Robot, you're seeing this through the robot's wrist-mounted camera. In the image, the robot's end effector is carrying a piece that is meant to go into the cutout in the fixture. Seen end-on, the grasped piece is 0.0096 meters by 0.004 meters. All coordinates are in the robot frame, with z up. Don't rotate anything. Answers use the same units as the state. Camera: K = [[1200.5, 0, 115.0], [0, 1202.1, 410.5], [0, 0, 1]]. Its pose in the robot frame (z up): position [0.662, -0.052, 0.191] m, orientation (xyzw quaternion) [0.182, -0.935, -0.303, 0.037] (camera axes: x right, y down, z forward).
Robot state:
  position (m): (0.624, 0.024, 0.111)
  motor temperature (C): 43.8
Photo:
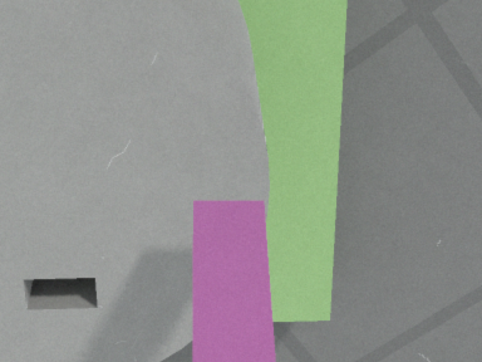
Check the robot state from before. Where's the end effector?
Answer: (0.624, 0.024, 0.111)
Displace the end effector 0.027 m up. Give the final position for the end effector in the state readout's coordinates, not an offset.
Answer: (0.624, 0.024, 0.138)
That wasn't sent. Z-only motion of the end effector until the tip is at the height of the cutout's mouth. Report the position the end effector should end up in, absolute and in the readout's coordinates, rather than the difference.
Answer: (0.624, 0.024, 0.102)
